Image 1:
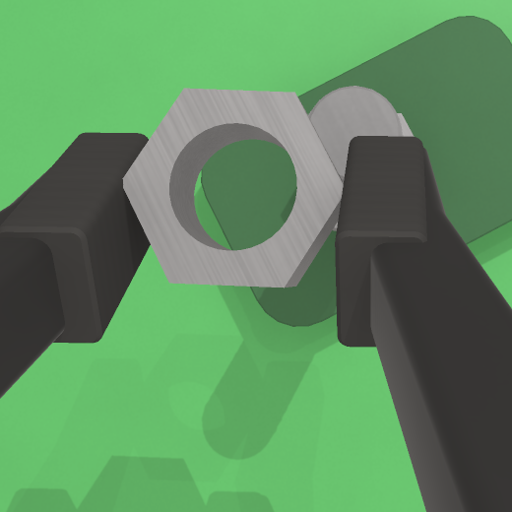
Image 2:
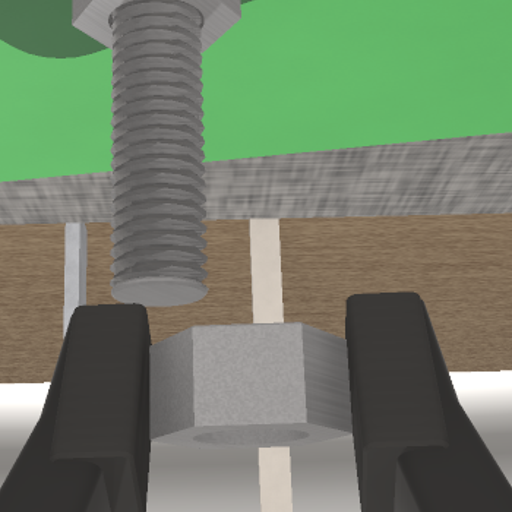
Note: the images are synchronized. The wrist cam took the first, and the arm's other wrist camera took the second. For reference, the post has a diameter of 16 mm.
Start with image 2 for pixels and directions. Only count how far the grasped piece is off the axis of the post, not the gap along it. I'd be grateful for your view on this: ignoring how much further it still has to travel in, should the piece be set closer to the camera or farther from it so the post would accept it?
farther

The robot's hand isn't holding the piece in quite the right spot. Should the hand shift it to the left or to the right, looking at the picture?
It should shift it to the left.
